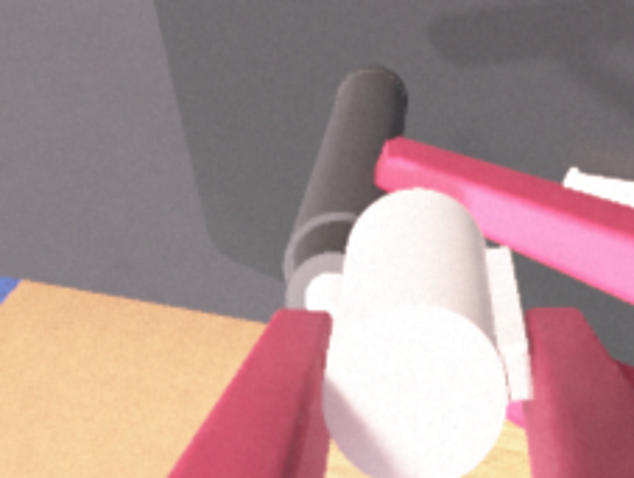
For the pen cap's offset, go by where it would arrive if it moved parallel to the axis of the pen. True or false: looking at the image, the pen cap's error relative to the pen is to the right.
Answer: True
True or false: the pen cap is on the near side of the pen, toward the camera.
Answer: True
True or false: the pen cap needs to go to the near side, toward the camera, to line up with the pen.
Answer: False
